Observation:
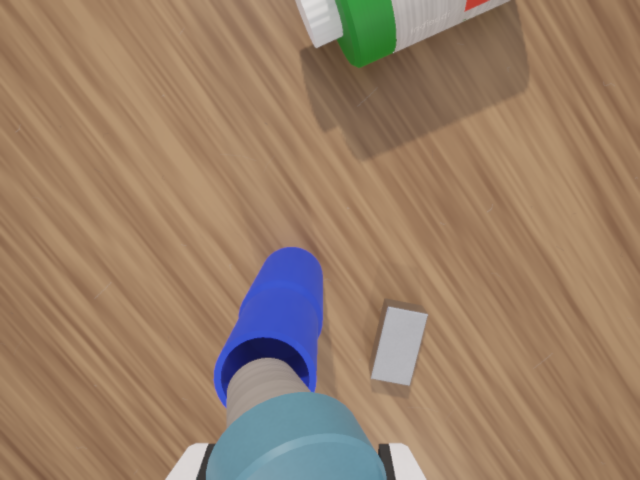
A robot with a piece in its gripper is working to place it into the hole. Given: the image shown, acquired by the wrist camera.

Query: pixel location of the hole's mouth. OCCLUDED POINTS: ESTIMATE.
[265, 379]
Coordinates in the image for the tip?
[262, 389]
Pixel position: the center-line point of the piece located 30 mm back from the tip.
[291, 473]
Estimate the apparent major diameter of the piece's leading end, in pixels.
73 px
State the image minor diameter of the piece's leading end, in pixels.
58 px
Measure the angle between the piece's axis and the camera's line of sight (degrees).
37°
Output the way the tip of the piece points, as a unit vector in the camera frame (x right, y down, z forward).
[-0.33, -0.28, 0.90]
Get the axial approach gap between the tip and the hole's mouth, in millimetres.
5.5 mm
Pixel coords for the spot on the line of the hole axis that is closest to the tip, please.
[262, 388]
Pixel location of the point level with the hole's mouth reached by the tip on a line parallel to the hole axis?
[265, 379]
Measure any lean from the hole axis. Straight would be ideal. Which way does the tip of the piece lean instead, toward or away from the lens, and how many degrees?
Toward the lens, 2°
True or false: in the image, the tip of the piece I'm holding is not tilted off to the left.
False
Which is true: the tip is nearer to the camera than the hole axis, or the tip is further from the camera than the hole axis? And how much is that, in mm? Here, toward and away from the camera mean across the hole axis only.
further, 0.2 mm
